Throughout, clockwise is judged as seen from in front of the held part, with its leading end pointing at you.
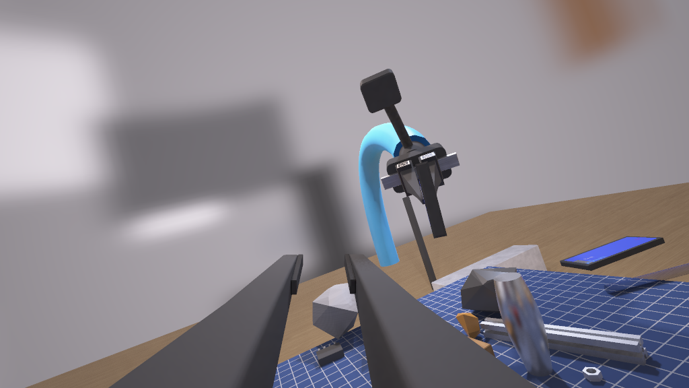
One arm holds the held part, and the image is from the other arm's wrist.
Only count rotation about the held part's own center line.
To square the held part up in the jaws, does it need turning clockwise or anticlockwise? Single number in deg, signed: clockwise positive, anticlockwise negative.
-4
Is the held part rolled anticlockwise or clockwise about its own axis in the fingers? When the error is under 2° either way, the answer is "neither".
clockwise
